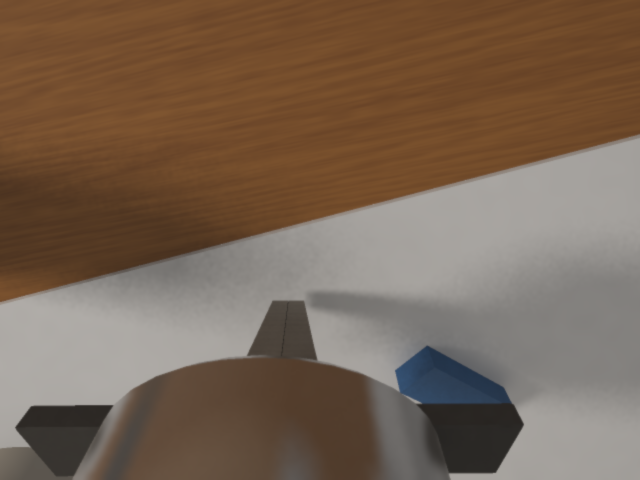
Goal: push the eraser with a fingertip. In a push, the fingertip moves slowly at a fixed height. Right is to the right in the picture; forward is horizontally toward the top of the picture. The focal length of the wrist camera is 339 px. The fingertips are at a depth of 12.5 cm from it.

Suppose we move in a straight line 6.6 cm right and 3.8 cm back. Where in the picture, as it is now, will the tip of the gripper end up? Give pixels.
(446, 372)

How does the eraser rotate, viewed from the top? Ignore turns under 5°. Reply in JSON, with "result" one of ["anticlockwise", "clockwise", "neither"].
{"result": "clockwise"}

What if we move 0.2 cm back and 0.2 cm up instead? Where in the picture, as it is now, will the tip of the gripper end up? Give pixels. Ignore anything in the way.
(288, 316)

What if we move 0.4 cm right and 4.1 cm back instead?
(302, 378)
